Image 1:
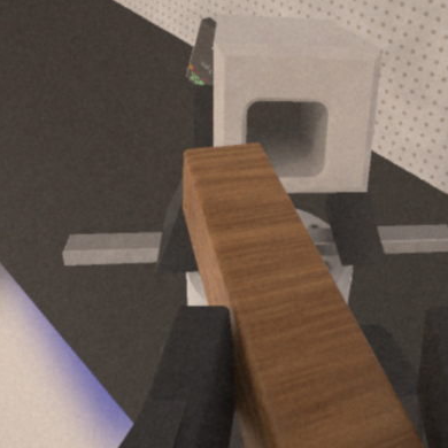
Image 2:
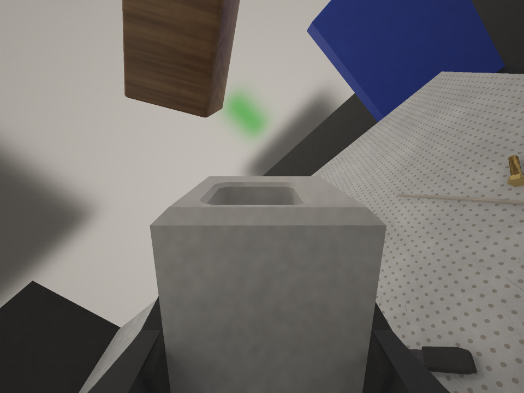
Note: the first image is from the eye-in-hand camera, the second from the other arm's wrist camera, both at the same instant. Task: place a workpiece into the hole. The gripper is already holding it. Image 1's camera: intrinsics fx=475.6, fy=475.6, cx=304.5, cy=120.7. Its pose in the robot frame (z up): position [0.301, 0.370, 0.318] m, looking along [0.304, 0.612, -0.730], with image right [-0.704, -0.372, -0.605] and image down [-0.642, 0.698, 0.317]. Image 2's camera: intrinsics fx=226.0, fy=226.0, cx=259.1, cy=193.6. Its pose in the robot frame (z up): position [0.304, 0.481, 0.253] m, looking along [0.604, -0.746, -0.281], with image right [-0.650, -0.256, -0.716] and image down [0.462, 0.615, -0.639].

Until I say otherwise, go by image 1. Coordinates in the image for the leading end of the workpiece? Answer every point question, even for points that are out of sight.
[221, 176]
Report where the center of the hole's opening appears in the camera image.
[287, 141]
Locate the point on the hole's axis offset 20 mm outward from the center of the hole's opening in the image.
[299, 177]
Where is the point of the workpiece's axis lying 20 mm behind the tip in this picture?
[250, 251]
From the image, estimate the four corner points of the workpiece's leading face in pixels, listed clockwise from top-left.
[183, 149], [261, 141], [254, 200], [182, 210]
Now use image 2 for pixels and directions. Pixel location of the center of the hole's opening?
[255, 191]
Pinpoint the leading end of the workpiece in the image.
[180, 103]
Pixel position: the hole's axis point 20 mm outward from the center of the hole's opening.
[255, 94]
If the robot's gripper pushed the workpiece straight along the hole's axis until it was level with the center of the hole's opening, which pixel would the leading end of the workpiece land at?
[187, 191]
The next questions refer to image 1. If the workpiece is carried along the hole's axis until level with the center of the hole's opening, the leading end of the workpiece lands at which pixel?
[222, 143]
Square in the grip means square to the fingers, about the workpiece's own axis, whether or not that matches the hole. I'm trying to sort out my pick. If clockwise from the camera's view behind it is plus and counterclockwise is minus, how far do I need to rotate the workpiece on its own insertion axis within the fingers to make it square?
-10°
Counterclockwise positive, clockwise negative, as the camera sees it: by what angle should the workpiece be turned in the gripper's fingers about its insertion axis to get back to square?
10°
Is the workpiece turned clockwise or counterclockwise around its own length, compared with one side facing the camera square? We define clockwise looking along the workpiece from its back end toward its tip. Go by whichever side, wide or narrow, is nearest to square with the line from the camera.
Clockwise
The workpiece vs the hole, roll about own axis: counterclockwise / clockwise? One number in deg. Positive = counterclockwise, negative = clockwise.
-1
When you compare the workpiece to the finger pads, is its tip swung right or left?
Left
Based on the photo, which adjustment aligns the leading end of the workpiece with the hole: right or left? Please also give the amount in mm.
Right, 14.9 mm
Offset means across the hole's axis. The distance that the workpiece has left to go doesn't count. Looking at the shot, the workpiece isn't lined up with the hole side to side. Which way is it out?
Left
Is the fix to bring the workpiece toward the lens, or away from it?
Away from the lens, 2.3 mm.
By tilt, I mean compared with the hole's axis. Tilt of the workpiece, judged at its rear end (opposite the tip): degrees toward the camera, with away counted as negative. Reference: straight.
-16°
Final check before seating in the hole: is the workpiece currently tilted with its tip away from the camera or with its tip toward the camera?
It is tilted with its tip 16° toward the camera.
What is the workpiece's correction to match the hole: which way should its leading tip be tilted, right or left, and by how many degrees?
Right, 11 degrees
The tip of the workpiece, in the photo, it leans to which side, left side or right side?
left
